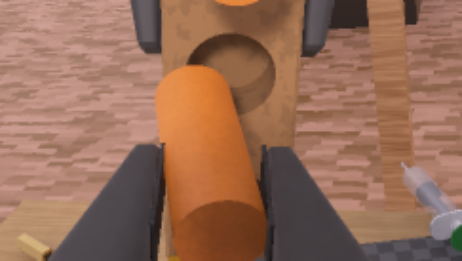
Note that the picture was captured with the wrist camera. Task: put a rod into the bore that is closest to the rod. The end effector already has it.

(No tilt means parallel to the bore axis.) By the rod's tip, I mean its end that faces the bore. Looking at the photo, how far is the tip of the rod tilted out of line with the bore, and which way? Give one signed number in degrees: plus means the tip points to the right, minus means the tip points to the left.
-8°

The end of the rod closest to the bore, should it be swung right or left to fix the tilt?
It should be swung right.

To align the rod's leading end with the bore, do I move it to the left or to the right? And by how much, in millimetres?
8.1 mm right

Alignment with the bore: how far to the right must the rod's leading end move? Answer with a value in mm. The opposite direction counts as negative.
8.1

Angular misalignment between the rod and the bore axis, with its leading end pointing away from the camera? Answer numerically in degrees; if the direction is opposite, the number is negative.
-6

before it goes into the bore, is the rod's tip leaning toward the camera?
yes
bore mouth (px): (230, 75)
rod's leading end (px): (192, 98)
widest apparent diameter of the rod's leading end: 76 px
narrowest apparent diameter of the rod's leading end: 63 px
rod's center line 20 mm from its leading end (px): (204, 155)
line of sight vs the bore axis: 25 degrees
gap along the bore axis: 11.5 mm
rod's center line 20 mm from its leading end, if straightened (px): (189, 145)
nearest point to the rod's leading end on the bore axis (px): (230, 98)
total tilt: 11 degrees
